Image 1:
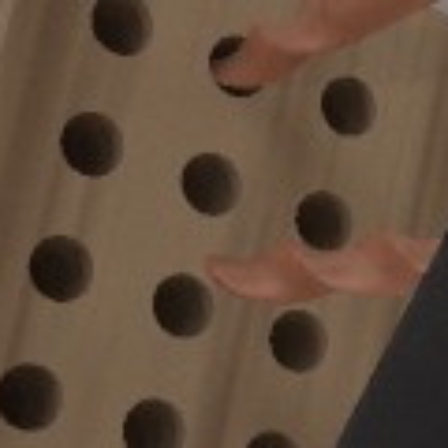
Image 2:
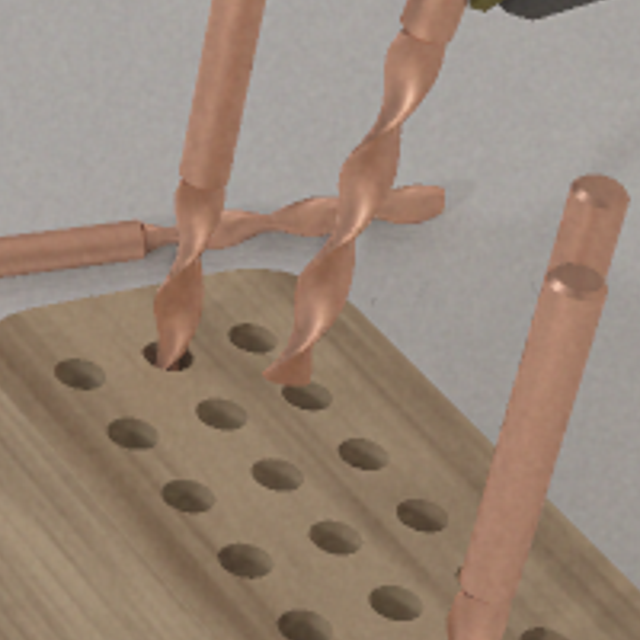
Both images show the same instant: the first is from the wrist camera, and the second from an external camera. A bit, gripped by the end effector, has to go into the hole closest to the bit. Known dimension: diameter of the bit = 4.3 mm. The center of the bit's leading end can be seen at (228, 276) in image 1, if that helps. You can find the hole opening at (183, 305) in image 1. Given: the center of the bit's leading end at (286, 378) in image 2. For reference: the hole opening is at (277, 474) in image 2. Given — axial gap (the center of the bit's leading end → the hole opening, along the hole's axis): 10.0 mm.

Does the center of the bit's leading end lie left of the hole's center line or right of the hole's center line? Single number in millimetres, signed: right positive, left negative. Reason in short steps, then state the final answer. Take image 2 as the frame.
Leading end at (286, 378), hole at (277, 474)
Gap along the axis ≈ 10.0 mm
Pushed straight in, it lands at (263, 475)
Its miss has a component of 13.2 px left
Scale that way ≈ 11.94 px/mm
Offset = 13.2 / 11.94 = 1.1 mm
Answer: -1.1

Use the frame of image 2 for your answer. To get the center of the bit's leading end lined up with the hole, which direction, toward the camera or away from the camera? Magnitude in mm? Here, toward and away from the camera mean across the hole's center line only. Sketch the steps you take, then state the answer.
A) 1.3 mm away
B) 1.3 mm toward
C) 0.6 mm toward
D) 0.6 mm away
Image 2: leading end at (286, 378), hole at (277, 474)
Image 1: leading end at (228, 276), hole at (183, 305)
Let g be the gap along the axis, d the offset away from image 2's camera, and s the offset to the right in image 2
s ≈ -1.1 mm
In image 2 it looks 7.8 mm out along the axis: 0.81 g + 0.58 d = 7.8
In image 1 it looks 3.3 mm out along the axis: 0.41 g + 0.88 d + 0.25 s = 3.3
Solving: g = 10.1 mm, d = -0.6 mm
Answer: D

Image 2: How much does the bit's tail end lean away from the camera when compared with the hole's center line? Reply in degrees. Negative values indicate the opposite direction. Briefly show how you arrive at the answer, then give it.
If it were straight, the bit would be seen about 56° from end-on
It's seen about 58° from end-on
Its tail end leans 58 - 56 = 2° away from the camera, so its leading end points toward the camera
Answer: 2

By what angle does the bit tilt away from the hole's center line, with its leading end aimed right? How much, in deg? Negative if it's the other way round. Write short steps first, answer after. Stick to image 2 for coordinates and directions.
Leading end at (286, 378)
30 mm back along its center line: (411, 66)
If it were straight, that would be at (360, 56)
The difference has a component of 52.0 px right
At about 13.22 px/mm, that's 52.0 / 13.22 = 3.9 mm
Its tail end leans asin(3.9 / 30) = 7° that way, so its leading end points left
Answer: -7
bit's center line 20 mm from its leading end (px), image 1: (400, 259)
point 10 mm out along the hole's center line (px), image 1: (244, 285)
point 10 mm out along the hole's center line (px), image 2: (300, 378)
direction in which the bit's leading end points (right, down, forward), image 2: [-0.34, 0.73, 0.59]
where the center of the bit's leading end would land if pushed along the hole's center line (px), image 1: (167, 297)
